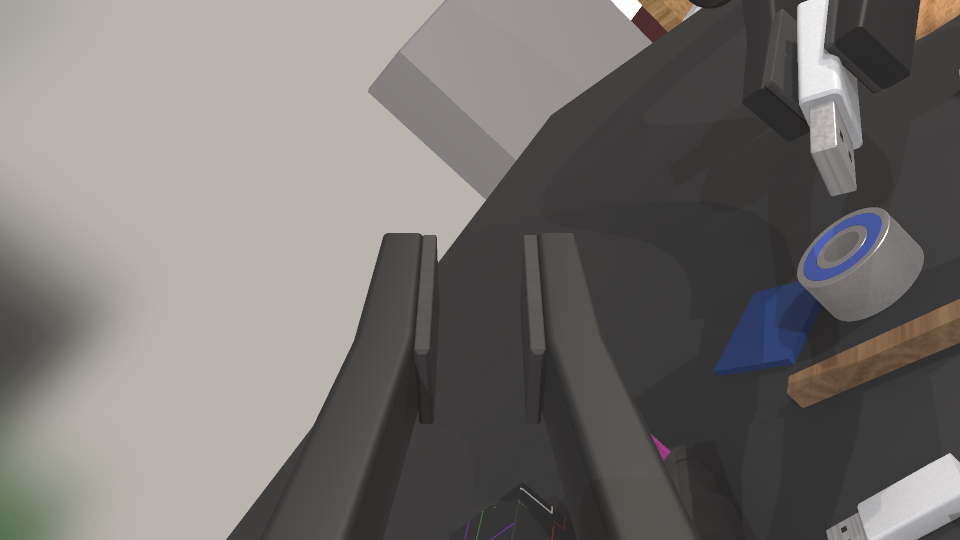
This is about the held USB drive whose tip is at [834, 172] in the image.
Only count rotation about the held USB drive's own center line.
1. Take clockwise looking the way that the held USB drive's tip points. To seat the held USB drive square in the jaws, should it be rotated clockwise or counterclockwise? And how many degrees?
clockwise, 22°
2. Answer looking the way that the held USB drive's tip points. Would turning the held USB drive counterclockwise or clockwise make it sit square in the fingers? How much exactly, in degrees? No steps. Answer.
clockwise, 22°
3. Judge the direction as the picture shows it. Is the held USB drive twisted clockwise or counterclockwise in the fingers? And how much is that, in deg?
clockwise, 22°
